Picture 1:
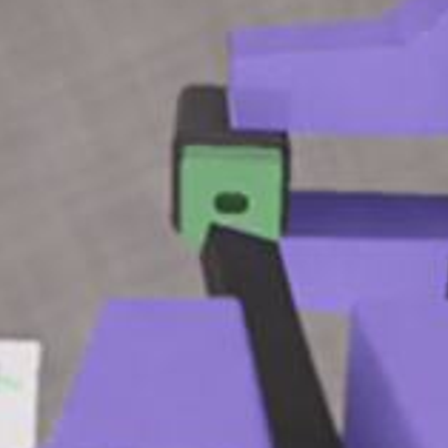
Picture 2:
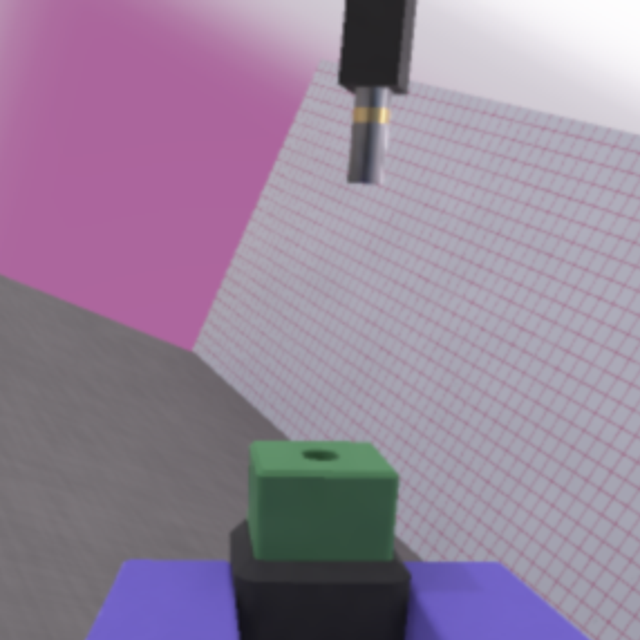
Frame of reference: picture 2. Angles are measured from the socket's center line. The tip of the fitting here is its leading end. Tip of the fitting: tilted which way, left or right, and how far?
2° to the left
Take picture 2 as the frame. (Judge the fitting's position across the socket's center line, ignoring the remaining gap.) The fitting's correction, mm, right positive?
-2.0 mm
